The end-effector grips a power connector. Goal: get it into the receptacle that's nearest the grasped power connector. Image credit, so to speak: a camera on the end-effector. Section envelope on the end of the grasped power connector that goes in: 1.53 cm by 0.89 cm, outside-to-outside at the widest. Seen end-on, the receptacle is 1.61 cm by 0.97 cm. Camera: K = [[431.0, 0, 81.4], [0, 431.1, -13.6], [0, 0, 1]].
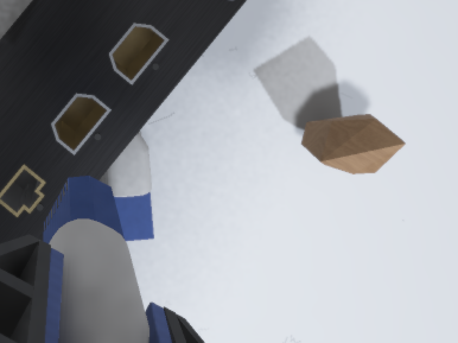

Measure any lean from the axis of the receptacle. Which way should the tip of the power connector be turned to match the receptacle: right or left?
Right

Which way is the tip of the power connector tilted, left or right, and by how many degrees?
Left, 3.6 degrees

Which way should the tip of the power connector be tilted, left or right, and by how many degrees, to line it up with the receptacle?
Right, 3.6 degrees

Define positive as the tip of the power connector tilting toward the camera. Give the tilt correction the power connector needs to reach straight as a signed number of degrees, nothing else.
-2.8

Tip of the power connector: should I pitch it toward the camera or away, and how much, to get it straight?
Away, 2.8°

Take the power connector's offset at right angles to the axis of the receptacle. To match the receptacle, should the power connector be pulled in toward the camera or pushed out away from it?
Pulled in

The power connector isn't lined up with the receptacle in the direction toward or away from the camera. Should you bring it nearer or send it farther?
Nearer

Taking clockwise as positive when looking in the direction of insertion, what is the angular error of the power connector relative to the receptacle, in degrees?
-11.0°

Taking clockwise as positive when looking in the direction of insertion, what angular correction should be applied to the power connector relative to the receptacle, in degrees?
11.0°

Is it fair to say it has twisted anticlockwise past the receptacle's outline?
Yes
